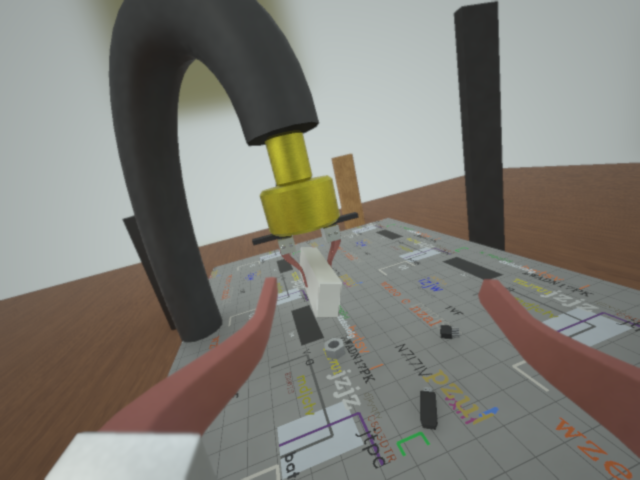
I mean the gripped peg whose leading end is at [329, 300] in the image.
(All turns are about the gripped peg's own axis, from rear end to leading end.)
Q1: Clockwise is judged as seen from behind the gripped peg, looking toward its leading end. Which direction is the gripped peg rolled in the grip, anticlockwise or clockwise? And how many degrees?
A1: anticlockwise, 18°
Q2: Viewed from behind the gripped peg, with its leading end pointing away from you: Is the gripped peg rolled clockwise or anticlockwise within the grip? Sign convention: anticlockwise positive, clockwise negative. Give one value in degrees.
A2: 18
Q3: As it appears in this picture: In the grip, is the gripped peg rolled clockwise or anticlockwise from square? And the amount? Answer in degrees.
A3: clockwise, 18°
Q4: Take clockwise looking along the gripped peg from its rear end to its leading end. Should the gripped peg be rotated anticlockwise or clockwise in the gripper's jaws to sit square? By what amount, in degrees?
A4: clockwise, 18°
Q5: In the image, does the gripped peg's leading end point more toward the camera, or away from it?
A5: toward
